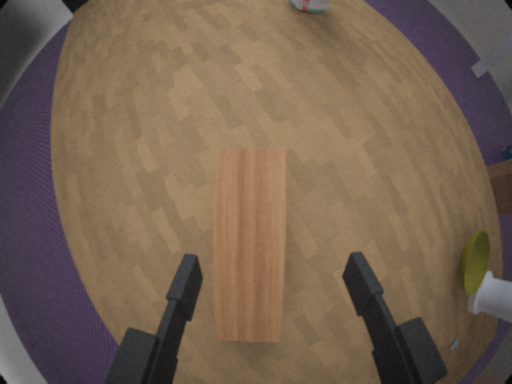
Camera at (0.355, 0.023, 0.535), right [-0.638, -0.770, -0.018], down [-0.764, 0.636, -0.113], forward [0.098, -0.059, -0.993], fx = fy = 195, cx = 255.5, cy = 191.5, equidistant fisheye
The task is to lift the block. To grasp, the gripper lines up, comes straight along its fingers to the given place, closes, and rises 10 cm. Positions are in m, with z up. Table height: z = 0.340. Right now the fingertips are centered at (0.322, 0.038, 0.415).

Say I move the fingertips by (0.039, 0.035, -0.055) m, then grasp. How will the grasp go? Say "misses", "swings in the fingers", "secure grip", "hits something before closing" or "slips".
hits something before closing

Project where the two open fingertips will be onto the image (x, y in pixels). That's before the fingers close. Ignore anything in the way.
(167, 240) and (265, 244)

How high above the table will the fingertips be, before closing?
0.020 m
